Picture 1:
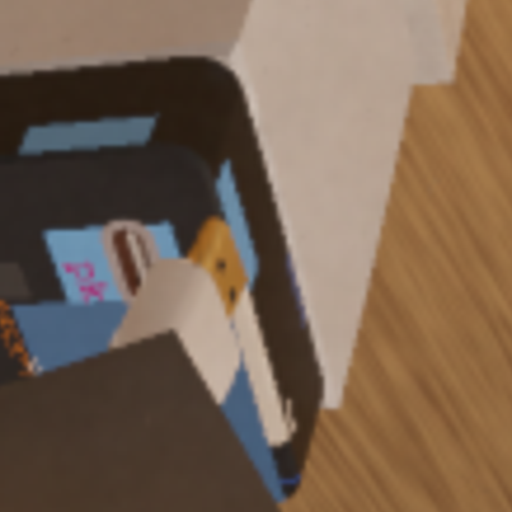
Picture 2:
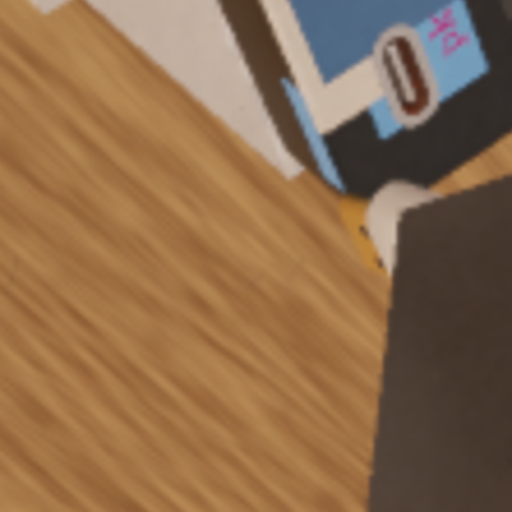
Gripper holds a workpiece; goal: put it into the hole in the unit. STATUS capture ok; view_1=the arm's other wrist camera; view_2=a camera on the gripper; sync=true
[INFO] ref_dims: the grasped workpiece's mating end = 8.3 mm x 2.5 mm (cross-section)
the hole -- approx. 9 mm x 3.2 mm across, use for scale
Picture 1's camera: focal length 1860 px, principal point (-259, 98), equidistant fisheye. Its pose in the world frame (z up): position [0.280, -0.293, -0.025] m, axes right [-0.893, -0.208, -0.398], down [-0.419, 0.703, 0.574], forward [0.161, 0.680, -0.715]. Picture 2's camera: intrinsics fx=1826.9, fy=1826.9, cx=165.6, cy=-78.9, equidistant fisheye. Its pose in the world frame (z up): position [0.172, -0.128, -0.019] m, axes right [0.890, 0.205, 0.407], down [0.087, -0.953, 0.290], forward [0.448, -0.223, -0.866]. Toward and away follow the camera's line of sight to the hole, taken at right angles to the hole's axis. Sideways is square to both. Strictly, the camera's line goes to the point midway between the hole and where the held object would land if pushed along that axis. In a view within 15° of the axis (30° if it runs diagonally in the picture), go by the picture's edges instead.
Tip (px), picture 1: (227, 250)
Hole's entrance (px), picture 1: (136, 266)
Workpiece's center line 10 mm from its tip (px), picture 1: (185, 338)
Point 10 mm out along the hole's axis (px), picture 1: (108, 337)
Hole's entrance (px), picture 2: (406, 76)
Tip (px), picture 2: (360, 230)
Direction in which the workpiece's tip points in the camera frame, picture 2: [-0.50, -0.10, 0.86]
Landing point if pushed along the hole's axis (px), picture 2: (324, 199)
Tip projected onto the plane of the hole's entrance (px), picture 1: (243, 200)

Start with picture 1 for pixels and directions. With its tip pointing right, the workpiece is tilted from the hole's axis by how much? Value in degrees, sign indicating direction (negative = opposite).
6

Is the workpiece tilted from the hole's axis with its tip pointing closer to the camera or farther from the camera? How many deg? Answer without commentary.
Closer, 11°

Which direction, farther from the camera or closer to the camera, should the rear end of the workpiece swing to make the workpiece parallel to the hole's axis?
Closer

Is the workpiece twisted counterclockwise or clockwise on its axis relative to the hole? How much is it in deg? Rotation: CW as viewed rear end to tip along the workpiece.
0°

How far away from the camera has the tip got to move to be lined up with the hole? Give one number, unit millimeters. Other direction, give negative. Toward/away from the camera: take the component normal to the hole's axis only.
11.8

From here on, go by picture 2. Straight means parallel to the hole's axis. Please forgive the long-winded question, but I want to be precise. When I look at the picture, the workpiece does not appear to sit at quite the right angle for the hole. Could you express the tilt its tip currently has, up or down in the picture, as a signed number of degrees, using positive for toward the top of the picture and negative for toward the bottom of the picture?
-12°

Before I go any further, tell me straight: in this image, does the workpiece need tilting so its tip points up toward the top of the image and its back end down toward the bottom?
Yes

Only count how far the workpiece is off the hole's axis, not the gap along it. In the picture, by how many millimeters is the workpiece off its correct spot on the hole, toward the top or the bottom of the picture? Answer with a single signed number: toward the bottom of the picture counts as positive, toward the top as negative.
+13.7 mm

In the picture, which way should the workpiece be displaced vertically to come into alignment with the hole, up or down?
Up
